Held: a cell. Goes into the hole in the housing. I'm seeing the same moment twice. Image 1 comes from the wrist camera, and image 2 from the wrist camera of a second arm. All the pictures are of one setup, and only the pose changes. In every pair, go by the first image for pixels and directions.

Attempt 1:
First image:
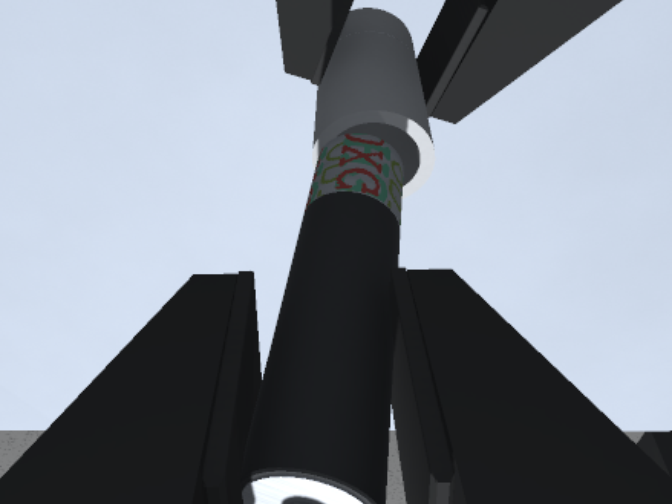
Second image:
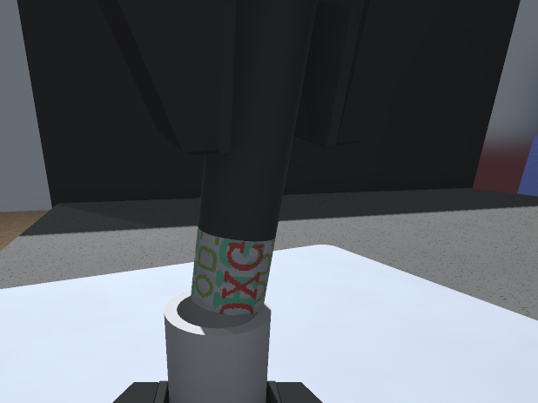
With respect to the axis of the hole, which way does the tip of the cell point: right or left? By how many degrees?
Right, 7°

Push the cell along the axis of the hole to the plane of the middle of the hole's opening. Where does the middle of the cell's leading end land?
(359, 162)

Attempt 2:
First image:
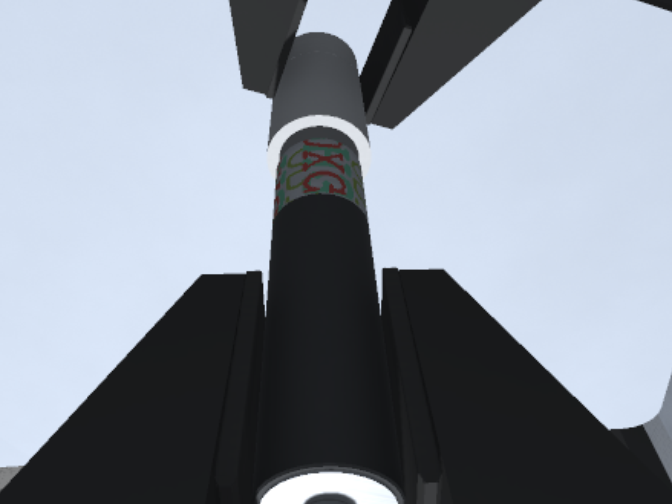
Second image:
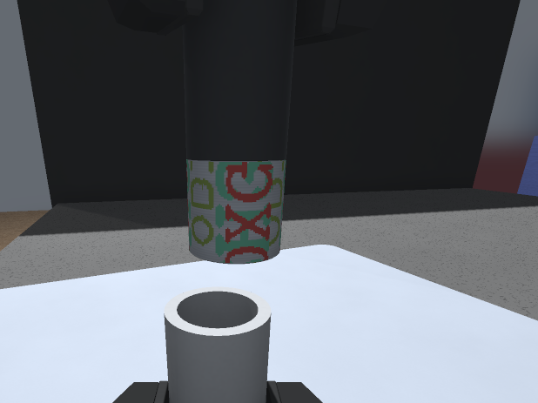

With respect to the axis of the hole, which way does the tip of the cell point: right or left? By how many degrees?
0°

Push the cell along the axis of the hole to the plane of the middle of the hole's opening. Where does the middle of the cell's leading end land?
(317, 126)

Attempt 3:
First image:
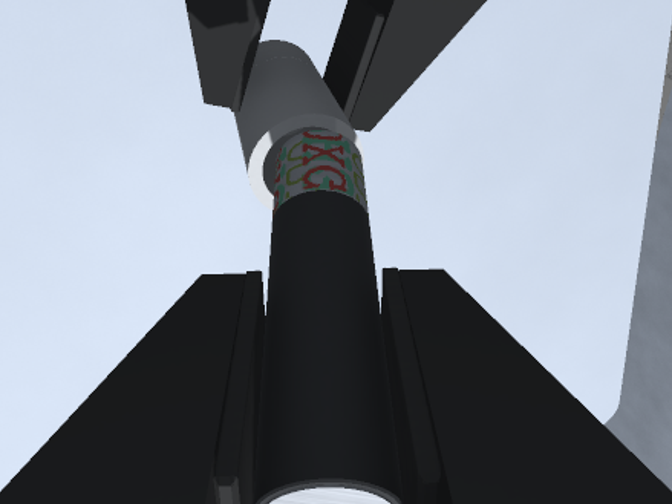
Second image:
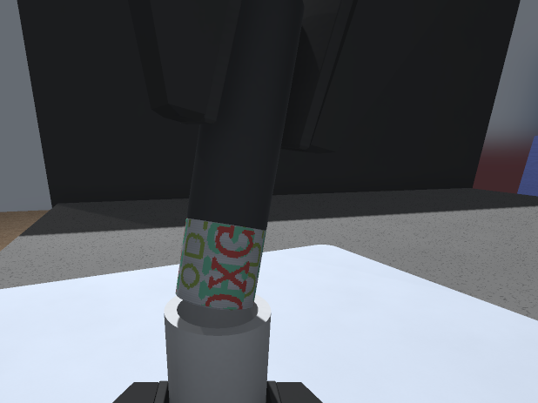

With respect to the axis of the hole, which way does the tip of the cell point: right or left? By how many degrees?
Right, 15°

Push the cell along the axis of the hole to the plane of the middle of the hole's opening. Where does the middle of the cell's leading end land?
(315, 153)
